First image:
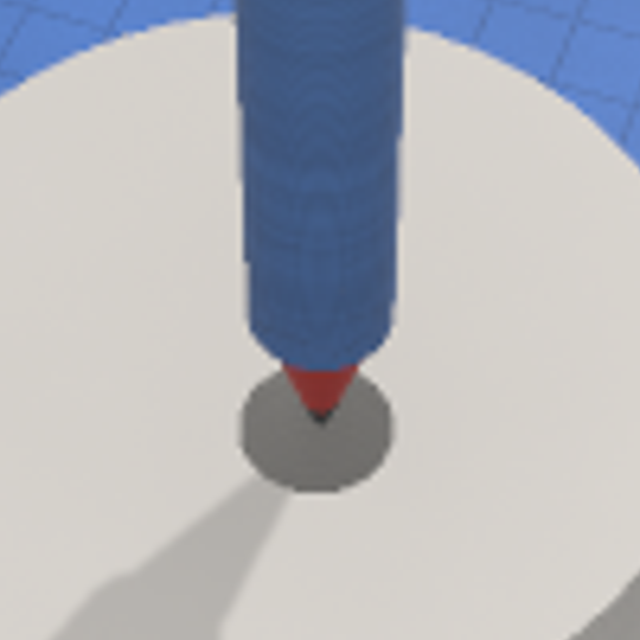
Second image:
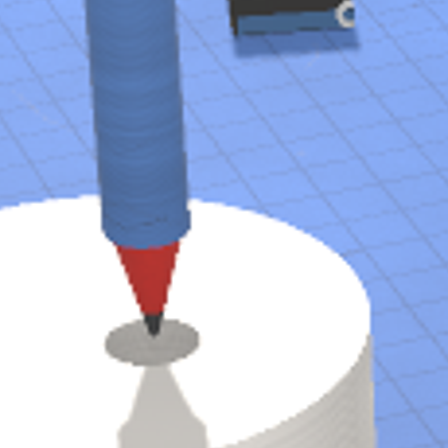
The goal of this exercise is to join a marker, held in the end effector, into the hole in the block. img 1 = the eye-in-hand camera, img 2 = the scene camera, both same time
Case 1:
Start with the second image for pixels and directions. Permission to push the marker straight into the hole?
Yes. It's lined up and straight, so guide it straight in.
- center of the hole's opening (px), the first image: [316, 426]
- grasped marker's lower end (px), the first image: [320, 420]
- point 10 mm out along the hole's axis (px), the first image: [316, 357]
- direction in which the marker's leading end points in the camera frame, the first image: [0.00, 0.59, 0.81]
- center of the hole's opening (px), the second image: [152, 341]
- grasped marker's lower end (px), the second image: [154, 334]
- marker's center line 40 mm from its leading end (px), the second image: [133, 49]
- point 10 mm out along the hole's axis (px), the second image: [147, 272]
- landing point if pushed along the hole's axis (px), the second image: [154, 340]
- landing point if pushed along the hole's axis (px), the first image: [320, 427]
